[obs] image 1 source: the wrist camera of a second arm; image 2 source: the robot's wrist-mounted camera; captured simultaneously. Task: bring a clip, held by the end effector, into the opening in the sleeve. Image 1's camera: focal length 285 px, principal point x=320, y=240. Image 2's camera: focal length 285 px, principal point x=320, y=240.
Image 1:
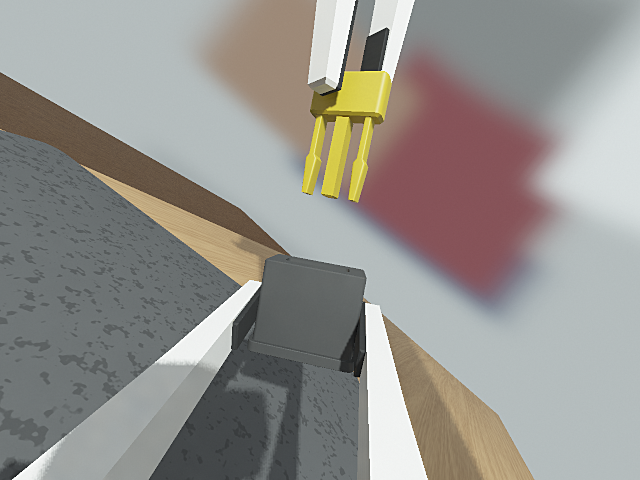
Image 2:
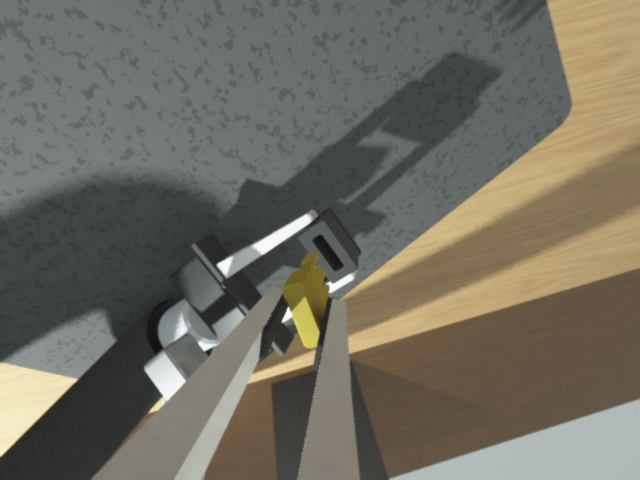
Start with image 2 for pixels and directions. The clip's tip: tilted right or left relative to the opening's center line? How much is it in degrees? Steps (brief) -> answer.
Tip at x=318, y=271
30 mm back along its center line: x=309, y=299
If it were straight, that would be at x=307, y=298
The difference has a component of 2.4 px right
At about 2.38 px/mm, that's 2.4 / 2.38 = 1.0 mm
Its back end leans asin(1.0 / 30) = 2° that way, so its tip points left
=> 2° left

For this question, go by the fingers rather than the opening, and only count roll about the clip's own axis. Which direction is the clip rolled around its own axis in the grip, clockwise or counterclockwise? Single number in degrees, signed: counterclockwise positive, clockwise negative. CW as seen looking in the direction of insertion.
29

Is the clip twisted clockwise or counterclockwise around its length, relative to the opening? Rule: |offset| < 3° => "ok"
clockwise

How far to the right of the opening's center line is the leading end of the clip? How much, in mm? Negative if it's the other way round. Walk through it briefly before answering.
Tip at x=318, y=271, opening at x=328, y=253
Gap along the axis ≈ 26.2 mm
Pushed straight in, it lands at x=324, y=255
Its miss has a component of 2.2 px left
Scale that way ≈ 1.65 px/mm
Offset = 2.2 / 1.65 = 1.3 mm
=> -1.3

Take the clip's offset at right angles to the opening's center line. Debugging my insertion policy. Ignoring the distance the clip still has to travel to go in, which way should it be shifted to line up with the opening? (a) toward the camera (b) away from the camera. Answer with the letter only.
a
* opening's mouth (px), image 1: x=318, y=264
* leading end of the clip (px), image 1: x=329, y=197
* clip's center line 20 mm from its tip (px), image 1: x=340, y=144
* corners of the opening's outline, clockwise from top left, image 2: x=311, y=239, x=321, y=233, x=344, y=266, x=334, y=272
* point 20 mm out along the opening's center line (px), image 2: x=323, y=264
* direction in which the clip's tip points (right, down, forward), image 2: [0.11, -0.28, 0.95]
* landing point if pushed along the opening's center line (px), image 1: x=317, y=265

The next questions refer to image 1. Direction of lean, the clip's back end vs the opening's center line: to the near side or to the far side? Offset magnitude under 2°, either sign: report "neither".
neither

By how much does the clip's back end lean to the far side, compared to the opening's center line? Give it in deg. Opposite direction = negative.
1
